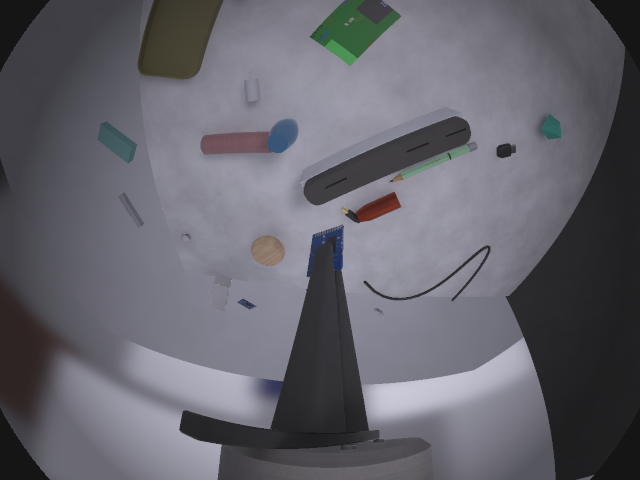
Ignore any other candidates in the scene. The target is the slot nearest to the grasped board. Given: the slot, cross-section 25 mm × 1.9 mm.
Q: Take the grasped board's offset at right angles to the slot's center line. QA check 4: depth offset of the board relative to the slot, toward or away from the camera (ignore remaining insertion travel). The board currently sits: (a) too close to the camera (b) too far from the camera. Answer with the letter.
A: a

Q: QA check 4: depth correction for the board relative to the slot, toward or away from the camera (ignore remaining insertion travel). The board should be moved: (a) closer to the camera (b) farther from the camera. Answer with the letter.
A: b

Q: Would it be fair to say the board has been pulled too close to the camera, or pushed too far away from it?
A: pulled

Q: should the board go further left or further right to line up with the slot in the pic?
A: further right
